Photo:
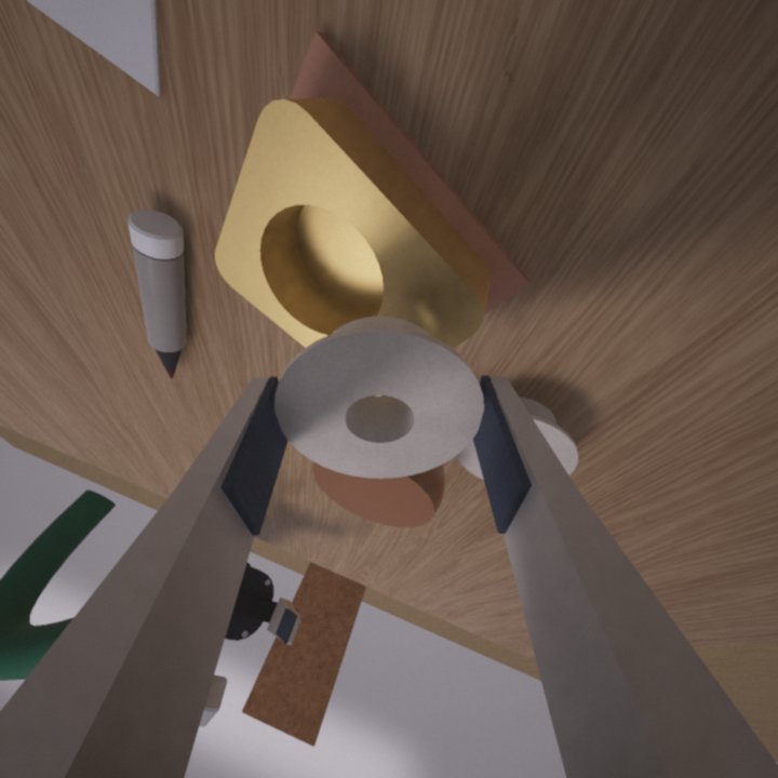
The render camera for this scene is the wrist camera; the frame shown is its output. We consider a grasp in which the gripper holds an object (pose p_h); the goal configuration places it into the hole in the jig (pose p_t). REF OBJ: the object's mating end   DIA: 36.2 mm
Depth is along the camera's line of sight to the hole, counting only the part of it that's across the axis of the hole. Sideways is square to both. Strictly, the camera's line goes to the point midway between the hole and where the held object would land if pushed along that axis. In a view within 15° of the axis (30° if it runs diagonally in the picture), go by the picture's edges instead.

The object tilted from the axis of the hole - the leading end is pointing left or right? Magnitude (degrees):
Left, 13°
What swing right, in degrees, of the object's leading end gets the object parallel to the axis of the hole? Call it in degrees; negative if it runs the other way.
+13
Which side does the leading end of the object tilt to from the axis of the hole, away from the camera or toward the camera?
Away
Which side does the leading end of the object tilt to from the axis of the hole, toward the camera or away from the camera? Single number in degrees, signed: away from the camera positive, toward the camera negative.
+13
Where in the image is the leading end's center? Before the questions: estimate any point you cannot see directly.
(380, 374)
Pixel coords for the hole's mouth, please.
(320, 279)
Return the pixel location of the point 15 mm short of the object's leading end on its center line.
(380, 412)
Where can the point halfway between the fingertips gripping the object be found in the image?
(380, 402)
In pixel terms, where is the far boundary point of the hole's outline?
(297, 320)
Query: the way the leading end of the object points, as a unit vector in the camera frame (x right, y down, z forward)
[-0.01, -0.66, 0.75]
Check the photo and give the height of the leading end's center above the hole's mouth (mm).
17 mm
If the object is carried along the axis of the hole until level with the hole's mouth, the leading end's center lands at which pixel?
(398, 341)
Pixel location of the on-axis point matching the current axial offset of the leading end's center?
(290, 307)
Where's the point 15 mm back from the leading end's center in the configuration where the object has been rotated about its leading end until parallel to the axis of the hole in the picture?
(361, 412)
